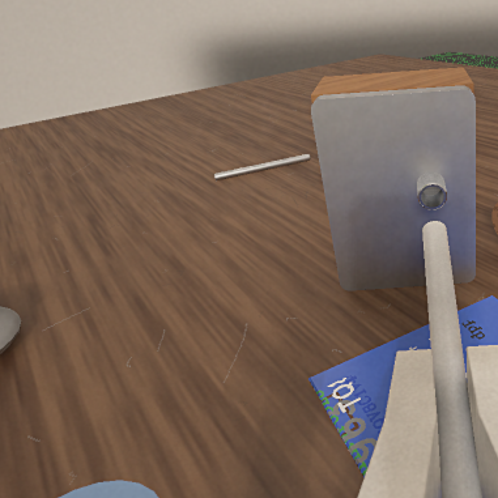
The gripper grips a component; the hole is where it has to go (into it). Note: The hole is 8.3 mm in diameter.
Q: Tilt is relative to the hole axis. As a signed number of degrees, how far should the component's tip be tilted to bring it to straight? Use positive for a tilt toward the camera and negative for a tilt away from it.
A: -11°

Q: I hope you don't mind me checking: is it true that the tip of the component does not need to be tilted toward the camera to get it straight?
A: Yes

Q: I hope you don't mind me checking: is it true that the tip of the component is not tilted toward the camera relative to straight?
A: No

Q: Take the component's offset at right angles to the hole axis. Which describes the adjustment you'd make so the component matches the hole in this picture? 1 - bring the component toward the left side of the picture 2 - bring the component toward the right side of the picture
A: 2

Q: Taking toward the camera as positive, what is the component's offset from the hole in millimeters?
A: -1.5 mm
